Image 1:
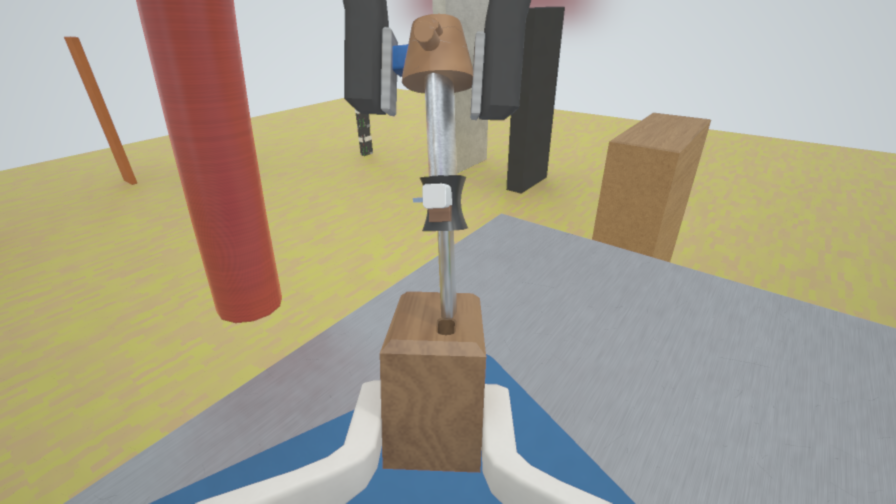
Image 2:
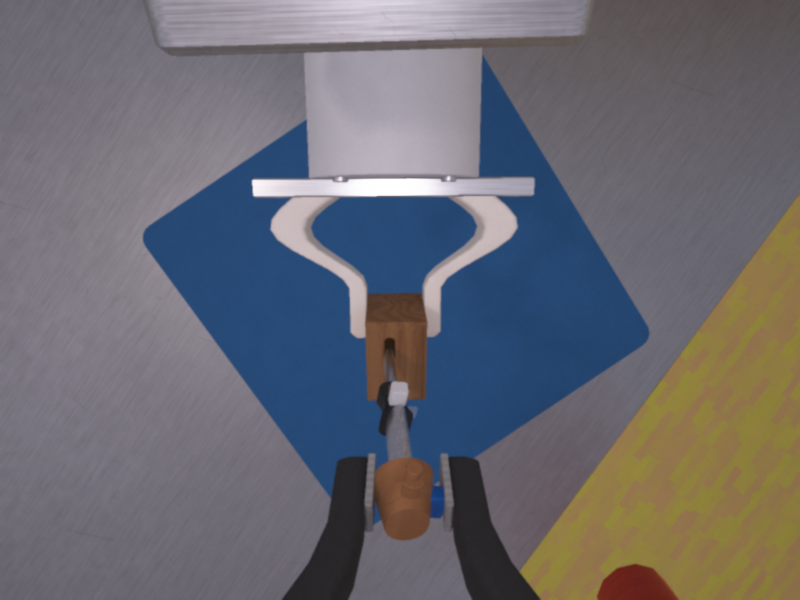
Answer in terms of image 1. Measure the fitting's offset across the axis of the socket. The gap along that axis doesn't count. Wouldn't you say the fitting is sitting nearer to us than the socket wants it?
No
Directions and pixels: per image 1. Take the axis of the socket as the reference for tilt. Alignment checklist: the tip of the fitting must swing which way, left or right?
left
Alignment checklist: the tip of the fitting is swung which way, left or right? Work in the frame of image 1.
right
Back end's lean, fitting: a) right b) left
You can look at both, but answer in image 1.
b
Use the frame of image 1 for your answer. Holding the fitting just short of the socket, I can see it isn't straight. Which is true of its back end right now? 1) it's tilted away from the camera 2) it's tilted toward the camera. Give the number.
1
